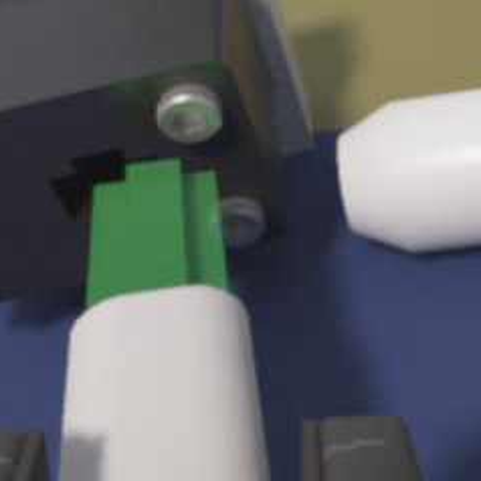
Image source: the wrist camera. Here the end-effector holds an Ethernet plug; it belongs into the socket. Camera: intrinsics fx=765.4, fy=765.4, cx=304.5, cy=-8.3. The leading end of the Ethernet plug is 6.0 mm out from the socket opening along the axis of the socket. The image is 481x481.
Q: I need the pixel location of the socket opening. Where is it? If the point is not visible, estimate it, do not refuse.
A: [114, 190]

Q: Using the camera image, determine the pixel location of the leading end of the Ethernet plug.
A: [158, 200]

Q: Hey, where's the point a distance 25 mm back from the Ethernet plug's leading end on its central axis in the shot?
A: [165, 453]

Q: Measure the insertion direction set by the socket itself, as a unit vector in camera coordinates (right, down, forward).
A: [-0.09, -0.55, 0.83]

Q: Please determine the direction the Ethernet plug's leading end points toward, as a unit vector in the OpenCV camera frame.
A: [-0.18, -0.52, 0.84]

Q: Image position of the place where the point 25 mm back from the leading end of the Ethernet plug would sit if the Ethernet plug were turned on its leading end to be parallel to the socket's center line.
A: [135, 462]

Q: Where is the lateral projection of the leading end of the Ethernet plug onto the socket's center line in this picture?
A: [107, 234]

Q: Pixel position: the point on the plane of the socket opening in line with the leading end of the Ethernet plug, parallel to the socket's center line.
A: [161, 156]

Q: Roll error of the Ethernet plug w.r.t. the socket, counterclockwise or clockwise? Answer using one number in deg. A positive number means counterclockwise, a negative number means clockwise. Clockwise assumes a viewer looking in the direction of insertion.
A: -14

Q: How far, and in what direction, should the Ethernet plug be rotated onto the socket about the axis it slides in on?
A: 14 degrees counterclockwise

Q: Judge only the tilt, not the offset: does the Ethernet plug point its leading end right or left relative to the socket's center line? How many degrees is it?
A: left, 5 deg

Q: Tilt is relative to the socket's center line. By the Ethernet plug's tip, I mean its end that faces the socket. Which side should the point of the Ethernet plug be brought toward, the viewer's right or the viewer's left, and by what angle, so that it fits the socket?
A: The viewer's right, 5°

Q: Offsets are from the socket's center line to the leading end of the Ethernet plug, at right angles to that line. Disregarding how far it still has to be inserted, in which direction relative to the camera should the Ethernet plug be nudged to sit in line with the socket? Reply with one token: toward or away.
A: away

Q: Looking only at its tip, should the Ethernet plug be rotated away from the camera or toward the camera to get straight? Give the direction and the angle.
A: Toward the camera, 3°

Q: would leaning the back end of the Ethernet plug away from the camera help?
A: yes

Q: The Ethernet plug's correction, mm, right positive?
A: -5 mm

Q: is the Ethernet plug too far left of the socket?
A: no

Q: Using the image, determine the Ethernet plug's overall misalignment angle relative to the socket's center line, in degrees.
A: 5 deg
